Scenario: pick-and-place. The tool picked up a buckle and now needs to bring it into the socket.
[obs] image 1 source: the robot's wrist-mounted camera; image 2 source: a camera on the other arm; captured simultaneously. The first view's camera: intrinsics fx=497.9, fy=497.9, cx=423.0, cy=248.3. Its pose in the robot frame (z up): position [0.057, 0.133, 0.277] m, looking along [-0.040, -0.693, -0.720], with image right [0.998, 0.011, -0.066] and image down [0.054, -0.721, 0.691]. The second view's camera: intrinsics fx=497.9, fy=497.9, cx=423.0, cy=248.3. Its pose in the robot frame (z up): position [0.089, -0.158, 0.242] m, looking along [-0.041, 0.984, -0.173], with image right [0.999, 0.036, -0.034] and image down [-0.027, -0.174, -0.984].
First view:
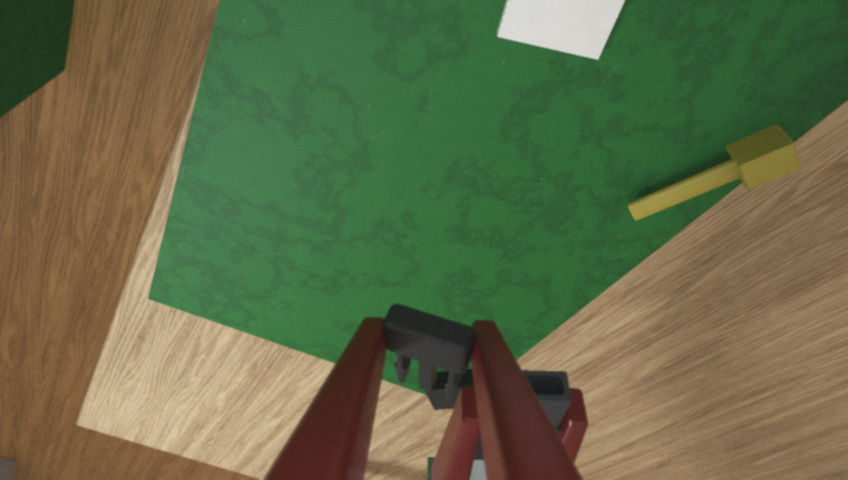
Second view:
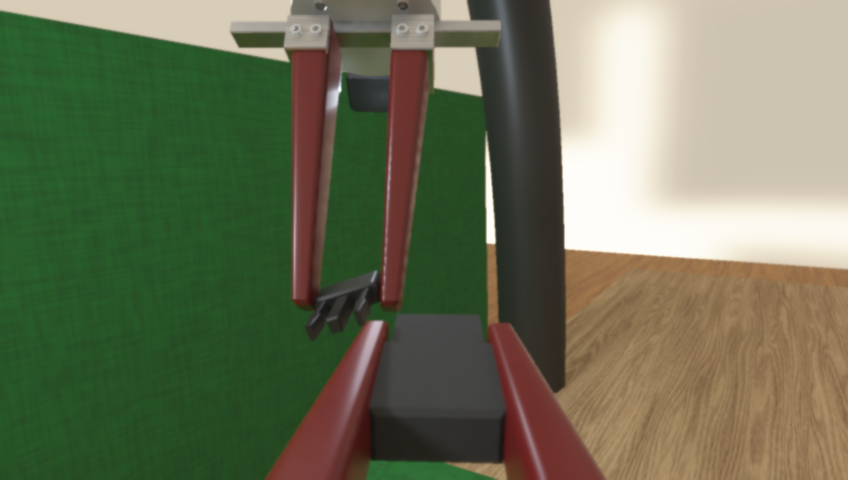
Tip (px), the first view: (427, 383)
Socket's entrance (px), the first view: (529, 384)
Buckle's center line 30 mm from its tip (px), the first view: (428, 334)
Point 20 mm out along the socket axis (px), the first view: (540, 354)
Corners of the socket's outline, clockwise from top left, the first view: (494, 374), (561, 376), (564, 395), (496, 393)
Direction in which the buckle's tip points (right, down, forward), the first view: [0.00, 0.65, 0.76]
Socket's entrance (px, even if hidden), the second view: (438, 329)
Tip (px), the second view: (334, 325)
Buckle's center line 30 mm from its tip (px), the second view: (350, 292)
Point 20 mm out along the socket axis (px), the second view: (438, 305)
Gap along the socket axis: 0.2 mm
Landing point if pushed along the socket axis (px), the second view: (334, 326)
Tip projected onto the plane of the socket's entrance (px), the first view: (427, 383)
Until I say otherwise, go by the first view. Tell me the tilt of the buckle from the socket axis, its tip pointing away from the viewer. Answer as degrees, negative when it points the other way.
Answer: 0
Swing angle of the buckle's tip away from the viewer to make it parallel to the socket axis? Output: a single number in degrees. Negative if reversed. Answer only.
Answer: 0
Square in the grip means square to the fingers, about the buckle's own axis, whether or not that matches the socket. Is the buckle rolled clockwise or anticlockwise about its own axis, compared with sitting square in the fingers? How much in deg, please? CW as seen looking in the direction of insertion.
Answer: Clockwise, 19°
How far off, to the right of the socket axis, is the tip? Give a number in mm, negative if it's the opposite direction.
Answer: -31.8
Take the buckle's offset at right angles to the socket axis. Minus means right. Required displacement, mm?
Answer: -31.8 mm
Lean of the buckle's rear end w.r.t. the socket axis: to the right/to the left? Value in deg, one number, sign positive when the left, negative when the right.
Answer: 0
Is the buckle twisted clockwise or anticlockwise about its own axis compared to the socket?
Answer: Clockwise
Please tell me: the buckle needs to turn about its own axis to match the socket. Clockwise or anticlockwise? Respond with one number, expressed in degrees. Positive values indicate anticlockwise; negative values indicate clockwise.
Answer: 19
